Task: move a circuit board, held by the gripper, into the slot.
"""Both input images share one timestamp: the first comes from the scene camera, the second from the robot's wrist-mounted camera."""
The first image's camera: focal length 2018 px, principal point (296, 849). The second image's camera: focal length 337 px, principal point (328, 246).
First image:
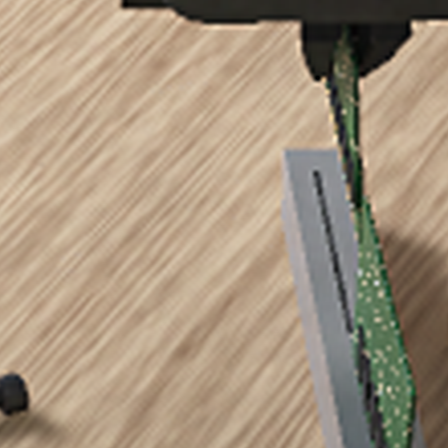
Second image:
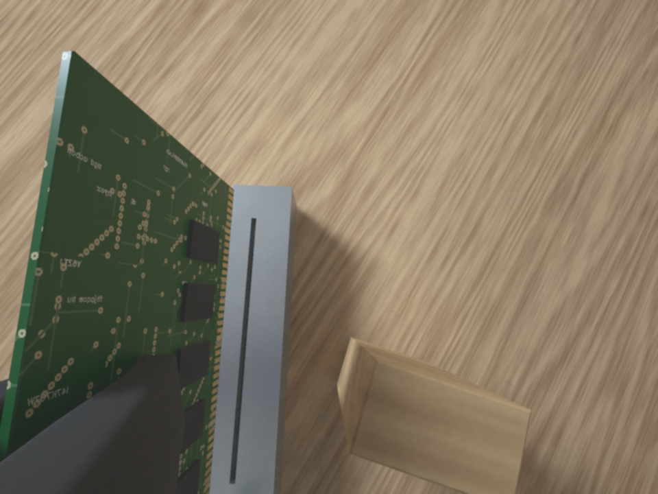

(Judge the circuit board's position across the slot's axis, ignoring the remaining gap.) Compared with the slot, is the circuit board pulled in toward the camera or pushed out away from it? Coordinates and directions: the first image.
Pulled in

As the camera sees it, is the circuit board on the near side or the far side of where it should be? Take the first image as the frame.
the near side

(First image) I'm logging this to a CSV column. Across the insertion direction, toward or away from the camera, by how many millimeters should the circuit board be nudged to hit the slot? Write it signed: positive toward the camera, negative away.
-1.4

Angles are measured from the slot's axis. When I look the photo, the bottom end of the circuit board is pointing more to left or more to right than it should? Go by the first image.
right

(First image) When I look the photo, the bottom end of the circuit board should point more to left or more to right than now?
left

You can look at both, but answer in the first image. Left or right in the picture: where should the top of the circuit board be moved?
Right

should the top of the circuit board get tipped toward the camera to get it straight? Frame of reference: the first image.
no

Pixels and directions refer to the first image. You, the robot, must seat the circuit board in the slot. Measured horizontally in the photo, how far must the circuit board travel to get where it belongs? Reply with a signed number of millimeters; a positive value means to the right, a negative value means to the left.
-1.2 mm

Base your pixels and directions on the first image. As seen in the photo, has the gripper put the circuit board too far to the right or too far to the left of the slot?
It has put it too far to the right.
